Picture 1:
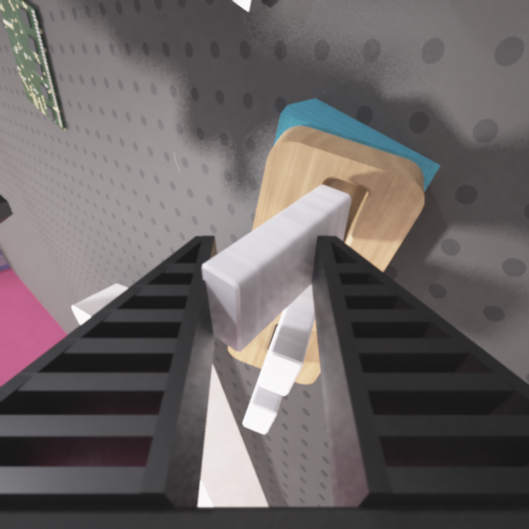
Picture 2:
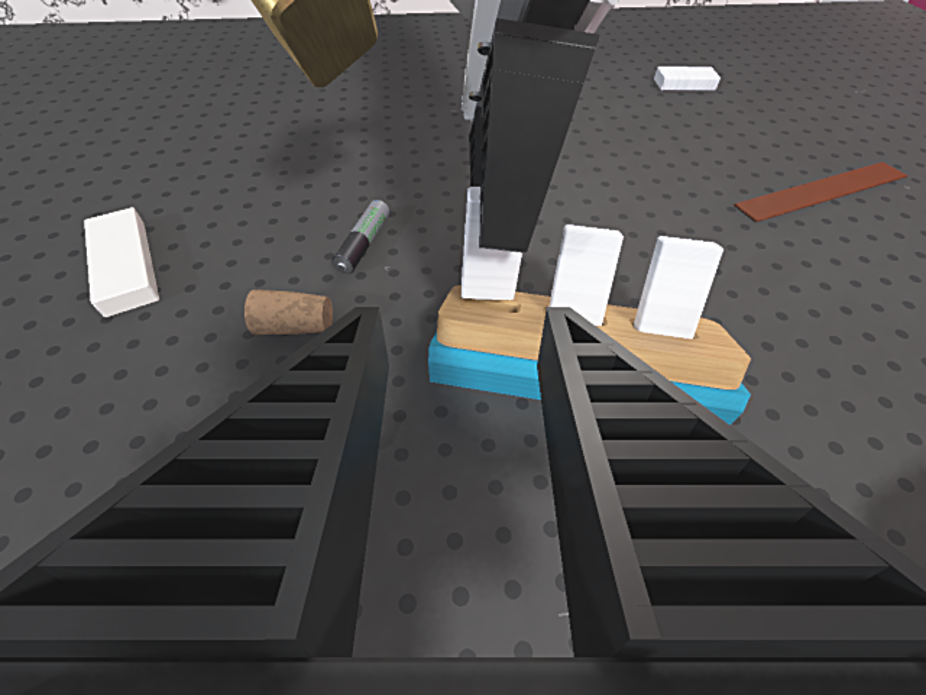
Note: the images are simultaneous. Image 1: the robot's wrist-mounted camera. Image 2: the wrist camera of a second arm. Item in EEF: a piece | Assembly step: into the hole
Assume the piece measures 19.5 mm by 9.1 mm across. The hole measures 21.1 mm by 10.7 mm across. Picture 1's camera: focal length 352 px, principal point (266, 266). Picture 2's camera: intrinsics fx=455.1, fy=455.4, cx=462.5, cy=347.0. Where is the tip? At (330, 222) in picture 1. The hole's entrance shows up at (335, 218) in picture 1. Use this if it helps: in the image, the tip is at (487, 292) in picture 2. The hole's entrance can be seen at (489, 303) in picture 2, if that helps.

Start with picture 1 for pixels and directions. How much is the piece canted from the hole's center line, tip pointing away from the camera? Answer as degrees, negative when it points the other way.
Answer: 0
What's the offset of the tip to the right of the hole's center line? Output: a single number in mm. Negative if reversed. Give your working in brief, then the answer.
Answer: Tip at (330, 222), hole at (335, 218)
Gap along the axis ≈ 4.7 mm
Pushed straight in, it lands at (333, 212)
Its miss has a component of 3.6 px to the left
Scale that way ≈ 3.8 px/mm
Offset = 3.6 / 3.8 = 0.9 mm
So: -0.9
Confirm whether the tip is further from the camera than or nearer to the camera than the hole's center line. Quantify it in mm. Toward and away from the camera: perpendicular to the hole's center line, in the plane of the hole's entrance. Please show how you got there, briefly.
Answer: Picture 1: tip at (330, 222), hole at (335, 218)
Picture 2: tip at (487, 292), hole at (489, 303)
Let g be the gap along the axis, d the offset away from picture 1's camera, and s the offset to the right in picture 1
s ≈ -1.0 mm
In picture 1 it looks 1.4 mm out along the axis: 0.57 g + 0.82 d + 0.01 s = 1.4
In picture 2 it looks 4.1 mm out along the axis: 0.94 g + 0.01 d + 0.34 s = 4.1
Solving: g = 4.7 mm, d = -1.6 mm
So: 1.6 mm nearer
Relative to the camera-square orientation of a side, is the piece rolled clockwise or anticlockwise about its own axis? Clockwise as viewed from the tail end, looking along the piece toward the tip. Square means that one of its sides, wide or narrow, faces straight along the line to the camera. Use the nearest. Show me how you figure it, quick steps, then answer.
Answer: Across its tip, its midline runs from (317, 217) to (344, 228)
Square to the camera, that would run from (320, 210) to (340, 234)
So it's rolled about 34° anticlockwise
So: Anticlockwise
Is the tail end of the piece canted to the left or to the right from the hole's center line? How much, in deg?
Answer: 22° left
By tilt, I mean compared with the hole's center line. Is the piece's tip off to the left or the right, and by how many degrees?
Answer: The right, 22°
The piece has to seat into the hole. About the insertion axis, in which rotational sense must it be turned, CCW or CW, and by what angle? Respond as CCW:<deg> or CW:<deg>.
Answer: CW:11
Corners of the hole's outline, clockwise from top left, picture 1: (329, 177), (370, 191), (341, 252), (306, 240)
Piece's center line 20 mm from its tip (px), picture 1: (283, 261)
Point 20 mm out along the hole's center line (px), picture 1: (321, 266)
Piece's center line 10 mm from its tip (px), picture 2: (489, 270)
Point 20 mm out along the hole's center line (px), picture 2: (496, 251)
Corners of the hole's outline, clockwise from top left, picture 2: (464, 295), (518, 302), (516, 312), (460, 304)
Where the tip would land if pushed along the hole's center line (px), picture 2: (485, 303)
